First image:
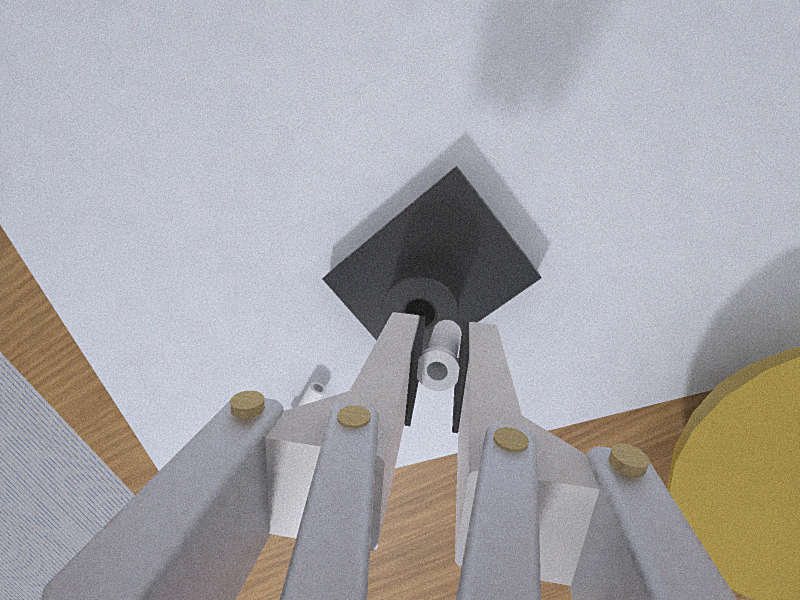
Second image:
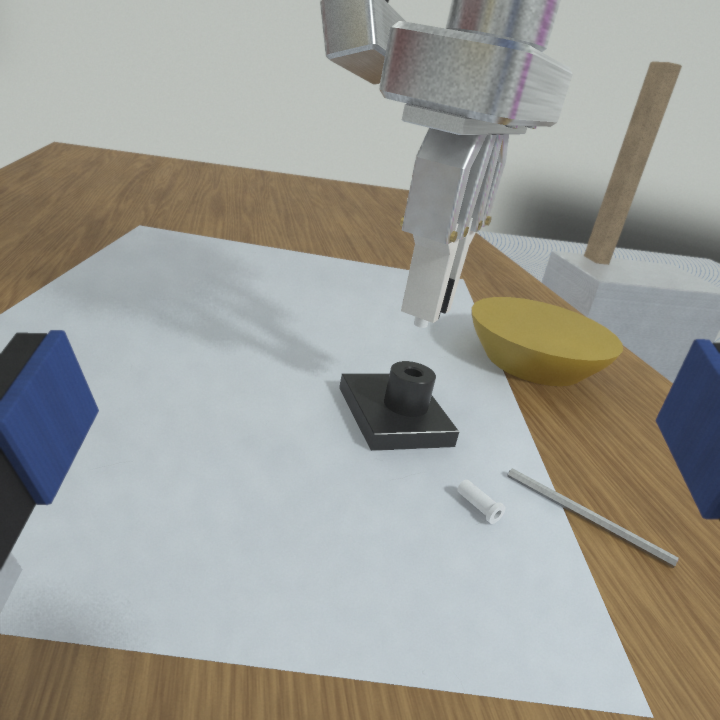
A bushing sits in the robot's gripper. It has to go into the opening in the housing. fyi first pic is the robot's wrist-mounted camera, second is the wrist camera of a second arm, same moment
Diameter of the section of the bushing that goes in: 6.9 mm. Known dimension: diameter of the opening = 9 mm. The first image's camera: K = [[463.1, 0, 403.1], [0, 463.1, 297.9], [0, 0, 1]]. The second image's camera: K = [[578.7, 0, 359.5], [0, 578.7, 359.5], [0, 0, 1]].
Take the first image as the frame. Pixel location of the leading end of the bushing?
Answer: (447, 333)
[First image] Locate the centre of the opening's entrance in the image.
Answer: (419, 314)
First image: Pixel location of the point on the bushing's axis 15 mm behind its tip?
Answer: (440, 360)
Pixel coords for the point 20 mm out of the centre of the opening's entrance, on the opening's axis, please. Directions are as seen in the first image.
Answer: (411, 342)
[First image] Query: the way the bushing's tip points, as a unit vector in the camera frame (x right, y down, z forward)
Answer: [0.19, -0.32, 0.93]
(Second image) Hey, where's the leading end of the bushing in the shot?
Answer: (420, 324)
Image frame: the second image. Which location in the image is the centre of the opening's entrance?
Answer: (413, 371)
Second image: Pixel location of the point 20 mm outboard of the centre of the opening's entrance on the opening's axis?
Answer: (422, 335)
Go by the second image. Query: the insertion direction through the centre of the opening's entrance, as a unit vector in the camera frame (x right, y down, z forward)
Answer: [-0.16, 0.88, 0.44]
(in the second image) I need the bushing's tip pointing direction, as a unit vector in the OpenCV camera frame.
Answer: [-0.13, 0.86, 0.49]
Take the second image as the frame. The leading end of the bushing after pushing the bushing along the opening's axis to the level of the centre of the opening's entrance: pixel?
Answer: (411, 362)
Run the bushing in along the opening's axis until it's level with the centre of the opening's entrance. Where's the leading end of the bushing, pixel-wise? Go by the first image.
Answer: (450, 303)
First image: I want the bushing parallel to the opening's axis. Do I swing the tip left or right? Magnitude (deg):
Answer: 3.6° left
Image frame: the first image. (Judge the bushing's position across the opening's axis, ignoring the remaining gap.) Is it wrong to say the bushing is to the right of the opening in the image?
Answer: No
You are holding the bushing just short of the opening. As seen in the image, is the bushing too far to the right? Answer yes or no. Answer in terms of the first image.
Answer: Yes
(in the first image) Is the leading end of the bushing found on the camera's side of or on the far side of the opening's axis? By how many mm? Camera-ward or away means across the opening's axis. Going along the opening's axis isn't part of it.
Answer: 5.1 mm to the camera's side
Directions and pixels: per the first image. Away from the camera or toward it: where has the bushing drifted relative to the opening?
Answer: Toward it
